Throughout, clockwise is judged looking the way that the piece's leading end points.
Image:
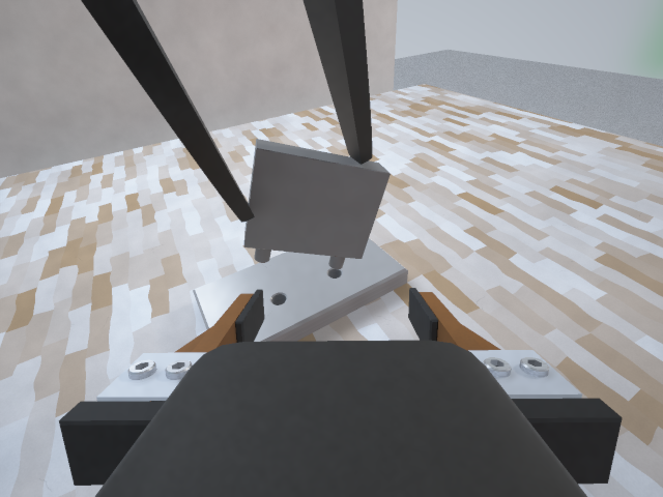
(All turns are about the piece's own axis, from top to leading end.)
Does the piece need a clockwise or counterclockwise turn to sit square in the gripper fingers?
Counterclockwise
